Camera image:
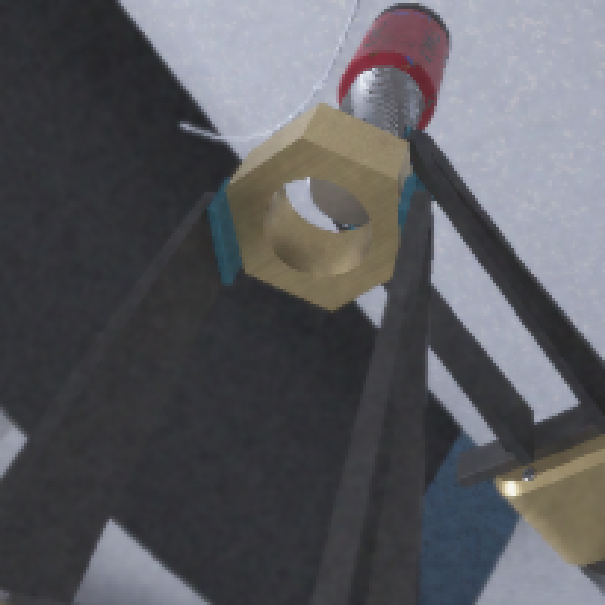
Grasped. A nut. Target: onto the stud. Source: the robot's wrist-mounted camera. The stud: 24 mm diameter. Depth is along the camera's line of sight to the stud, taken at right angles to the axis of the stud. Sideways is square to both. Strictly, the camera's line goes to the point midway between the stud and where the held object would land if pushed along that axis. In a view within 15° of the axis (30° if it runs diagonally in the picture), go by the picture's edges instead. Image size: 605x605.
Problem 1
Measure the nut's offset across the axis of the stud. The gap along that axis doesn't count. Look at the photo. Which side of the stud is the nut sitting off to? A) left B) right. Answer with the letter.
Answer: A
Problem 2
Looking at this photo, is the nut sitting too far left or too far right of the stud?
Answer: It's sitting too far left.
